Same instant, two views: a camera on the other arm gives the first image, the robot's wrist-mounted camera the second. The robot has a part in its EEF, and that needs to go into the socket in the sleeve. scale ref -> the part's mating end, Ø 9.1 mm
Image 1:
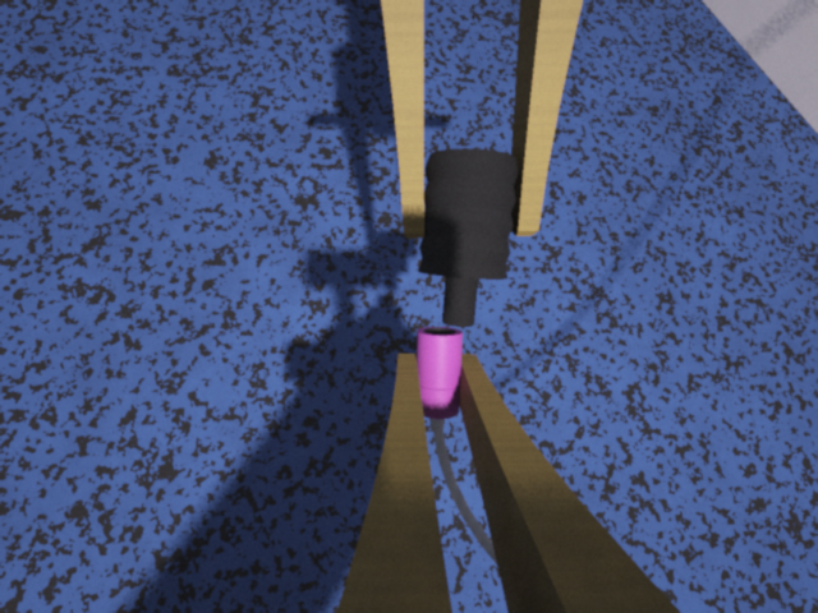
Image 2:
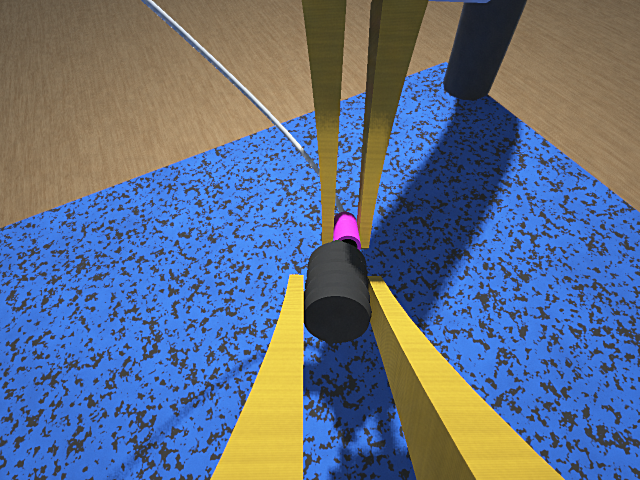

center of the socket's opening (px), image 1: [439, 331]
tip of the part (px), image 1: [457, 323]
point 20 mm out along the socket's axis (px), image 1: [442, 260]
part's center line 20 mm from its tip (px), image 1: [464, 252]
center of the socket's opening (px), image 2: [347, 247]
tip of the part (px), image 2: [337, 247]
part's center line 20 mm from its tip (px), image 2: [336, 275]
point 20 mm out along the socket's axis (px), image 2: [350, 274]
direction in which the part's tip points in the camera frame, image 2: [0.05, -0.54, 0.84]
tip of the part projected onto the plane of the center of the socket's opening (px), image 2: [337, 244]
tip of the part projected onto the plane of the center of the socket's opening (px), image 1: [457, 332]

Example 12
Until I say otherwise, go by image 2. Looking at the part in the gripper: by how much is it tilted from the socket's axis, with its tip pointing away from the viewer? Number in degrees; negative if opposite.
1

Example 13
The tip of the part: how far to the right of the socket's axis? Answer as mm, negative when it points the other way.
-4.7

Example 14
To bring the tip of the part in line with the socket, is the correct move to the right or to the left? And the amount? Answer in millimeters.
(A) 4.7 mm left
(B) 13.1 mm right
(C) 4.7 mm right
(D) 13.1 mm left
C

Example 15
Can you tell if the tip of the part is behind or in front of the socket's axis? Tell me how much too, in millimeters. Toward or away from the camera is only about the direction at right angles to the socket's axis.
1.8 mm in front

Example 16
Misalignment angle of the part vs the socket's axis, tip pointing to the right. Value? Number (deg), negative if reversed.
3
